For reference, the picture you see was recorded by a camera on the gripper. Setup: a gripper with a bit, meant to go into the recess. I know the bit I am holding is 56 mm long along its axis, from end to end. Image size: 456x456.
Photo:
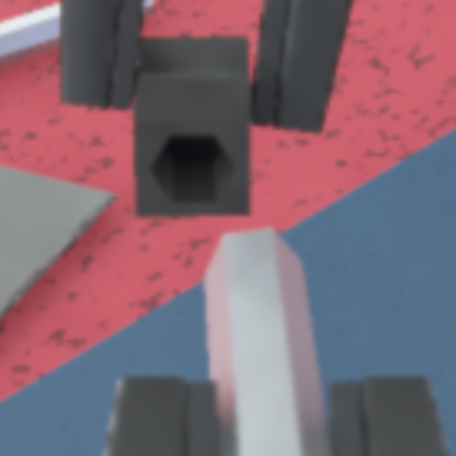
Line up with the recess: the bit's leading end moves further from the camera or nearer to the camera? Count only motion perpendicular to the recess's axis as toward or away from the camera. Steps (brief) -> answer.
Tip at [252, 266], recess at [192, 169]
Gap along the axis ≈ 29.4 mm
Pushed straight in, it lands at [248, 128]
Its miss has a component of 40.9 px nearer to the camera
Scale that way ≈ 9.43 px/mm
Offset = 40.9 / 9.43 = 4.3 mm
So: further

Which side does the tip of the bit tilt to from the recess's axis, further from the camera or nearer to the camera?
further

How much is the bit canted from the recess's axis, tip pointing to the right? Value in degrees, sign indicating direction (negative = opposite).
-2

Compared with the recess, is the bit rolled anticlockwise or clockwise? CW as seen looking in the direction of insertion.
anticlockwise
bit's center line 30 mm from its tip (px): [271, 443]
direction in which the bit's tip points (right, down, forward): [0.01, -0.40, 0.92]
